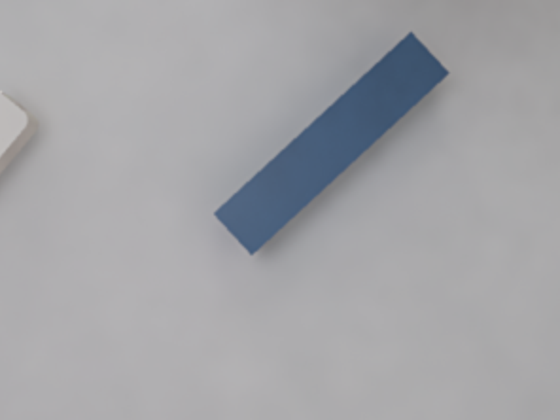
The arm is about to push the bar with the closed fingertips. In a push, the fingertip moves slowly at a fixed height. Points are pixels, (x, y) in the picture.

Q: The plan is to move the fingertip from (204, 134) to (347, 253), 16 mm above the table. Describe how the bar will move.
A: It slides, and turns counterclockwise by about 55° (seen from above).

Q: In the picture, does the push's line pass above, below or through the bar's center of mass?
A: Below it

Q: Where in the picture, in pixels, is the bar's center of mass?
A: (328, 145)
